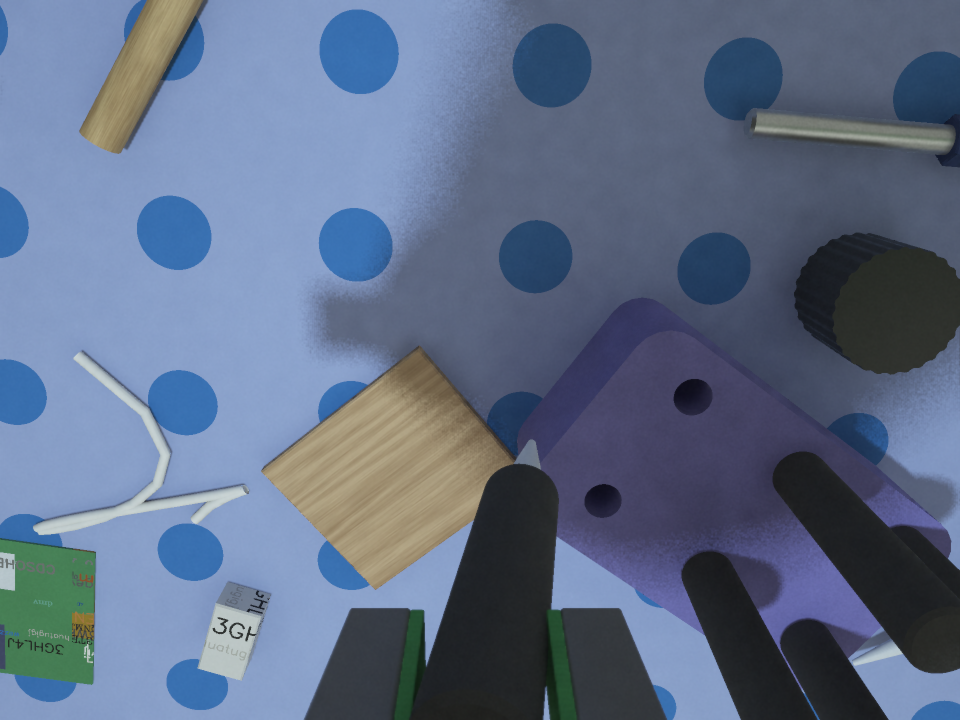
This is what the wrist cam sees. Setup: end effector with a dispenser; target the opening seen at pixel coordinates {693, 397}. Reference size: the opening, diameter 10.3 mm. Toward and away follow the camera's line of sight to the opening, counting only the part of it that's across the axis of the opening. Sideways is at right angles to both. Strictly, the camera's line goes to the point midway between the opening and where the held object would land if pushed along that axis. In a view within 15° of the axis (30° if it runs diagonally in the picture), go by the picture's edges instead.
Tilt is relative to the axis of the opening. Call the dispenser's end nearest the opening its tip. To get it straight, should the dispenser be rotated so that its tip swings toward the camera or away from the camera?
Toward the camera

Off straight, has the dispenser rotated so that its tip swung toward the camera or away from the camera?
Away from the camera

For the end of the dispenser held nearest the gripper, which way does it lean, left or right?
left

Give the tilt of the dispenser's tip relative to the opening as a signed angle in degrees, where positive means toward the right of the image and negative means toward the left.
+4°

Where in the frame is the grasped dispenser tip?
(531, 443)

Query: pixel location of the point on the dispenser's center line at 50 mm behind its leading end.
(514, 533)

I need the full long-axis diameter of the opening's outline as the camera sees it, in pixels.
40 px

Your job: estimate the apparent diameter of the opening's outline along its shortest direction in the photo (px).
36 px

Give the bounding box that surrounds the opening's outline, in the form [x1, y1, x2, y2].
[673, 378, 712, 415]

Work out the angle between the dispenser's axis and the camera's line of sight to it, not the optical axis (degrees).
19°

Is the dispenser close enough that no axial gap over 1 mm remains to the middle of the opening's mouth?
No

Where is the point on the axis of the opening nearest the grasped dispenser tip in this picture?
(718, 431)

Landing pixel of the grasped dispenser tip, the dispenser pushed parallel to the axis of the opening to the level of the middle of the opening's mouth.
(526, 407)
